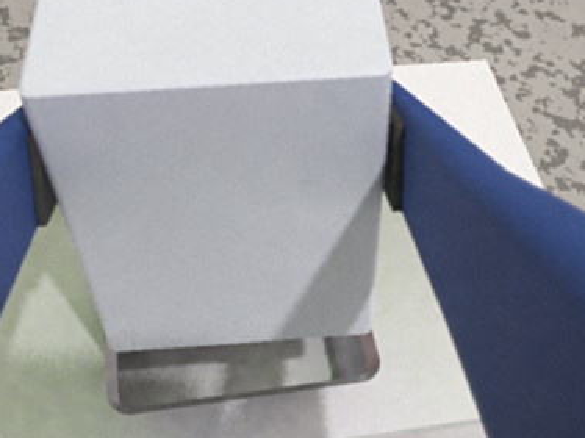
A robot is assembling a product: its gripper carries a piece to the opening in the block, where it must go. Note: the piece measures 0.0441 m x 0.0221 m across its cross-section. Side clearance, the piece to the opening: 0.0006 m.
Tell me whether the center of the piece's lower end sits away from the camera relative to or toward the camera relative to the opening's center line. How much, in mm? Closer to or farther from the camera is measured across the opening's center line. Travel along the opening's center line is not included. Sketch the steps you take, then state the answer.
Bottom at (240, 287), opening at (239, 327)
Gap along the axis ≈ 12.7 mm
Pushed straight in, it lands at (235, 321)
Its miss has a component of 4.7 px away from the camera
Scale that way ≈ 4.92 px/mm
Offset = 4.7 / 4.92 = 1.0 mm
=> away, 1.0 mm

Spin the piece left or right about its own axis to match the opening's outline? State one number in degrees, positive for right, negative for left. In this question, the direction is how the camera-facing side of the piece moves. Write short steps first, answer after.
Across its bottom, its midline runs from (117, 296) to (361, 279)
Matched to the opening, that would run from (117, 309) to (359, 266)
So it's rolled about 7° left
=> 7

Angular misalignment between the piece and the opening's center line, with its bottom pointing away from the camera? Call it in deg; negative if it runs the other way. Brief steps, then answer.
If it were straight, the piece would be seen about 30° from end-on
It's seen about 33° from end-on
Its upper end leans 33 - 30 = 3° away from the camera, so its bottom points toward the camera
=> -3

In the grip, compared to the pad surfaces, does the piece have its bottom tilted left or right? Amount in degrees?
right, 3°

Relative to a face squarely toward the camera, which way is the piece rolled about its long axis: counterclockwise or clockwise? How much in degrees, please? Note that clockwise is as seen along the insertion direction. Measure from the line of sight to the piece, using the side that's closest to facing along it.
clockwise, 5°
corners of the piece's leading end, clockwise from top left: (121, 247), (355, 231), (369, 332), (113, 350)
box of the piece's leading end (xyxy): [113, 231, 369, 350]
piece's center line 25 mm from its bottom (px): (229, 199)
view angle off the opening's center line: 27°
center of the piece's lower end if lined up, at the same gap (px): (244, 293)
